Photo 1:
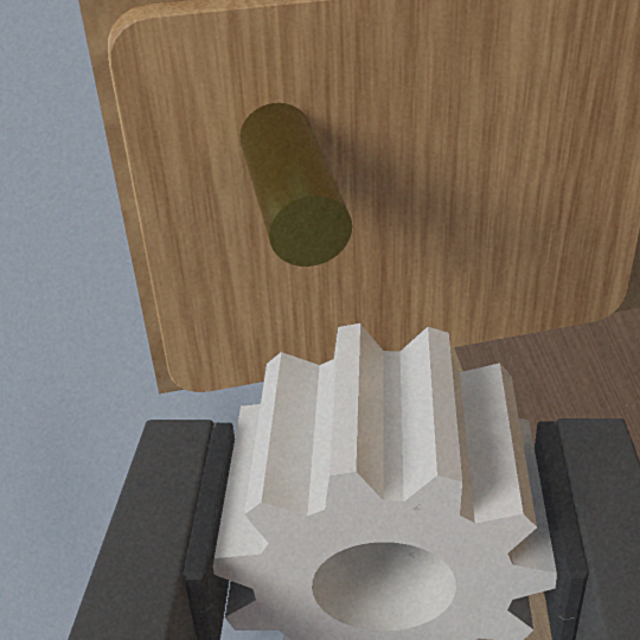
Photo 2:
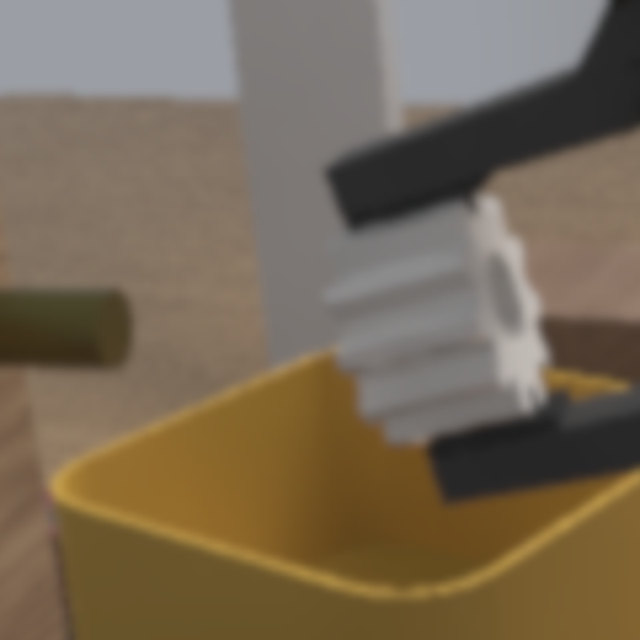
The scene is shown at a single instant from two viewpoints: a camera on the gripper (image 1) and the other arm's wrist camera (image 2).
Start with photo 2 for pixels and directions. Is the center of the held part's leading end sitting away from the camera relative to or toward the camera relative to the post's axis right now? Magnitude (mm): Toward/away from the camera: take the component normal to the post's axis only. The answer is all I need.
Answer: Toward, 1 mm
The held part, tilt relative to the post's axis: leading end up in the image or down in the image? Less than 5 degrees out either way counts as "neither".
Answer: Down
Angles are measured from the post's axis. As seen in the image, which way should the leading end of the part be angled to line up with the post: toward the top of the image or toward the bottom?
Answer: top
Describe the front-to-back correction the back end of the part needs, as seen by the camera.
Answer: Leaning away from the camera
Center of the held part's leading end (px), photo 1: (383, 435)
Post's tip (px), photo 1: (311, 232)
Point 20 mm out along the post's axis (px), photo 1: (341, 314)
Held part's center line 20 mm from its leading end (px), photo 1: (384, 582)
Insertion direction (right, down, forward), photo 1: [-0.26, -0.59, 0.77]
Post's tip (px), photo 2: (115, 329)
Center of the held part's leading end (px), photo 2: (373, 333)
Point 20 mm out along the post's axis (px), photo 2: (236, 330)
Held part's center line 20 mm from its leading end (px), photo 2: (501, 299)
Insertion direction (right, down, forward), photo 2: [-0.95, -0.01, 0.30]
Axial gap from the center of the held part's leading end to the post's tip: 42 mm
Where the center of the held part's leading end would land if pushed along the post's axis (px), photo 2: (113, 330)
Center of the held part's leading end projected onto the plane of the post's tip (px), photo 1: (311, 235)
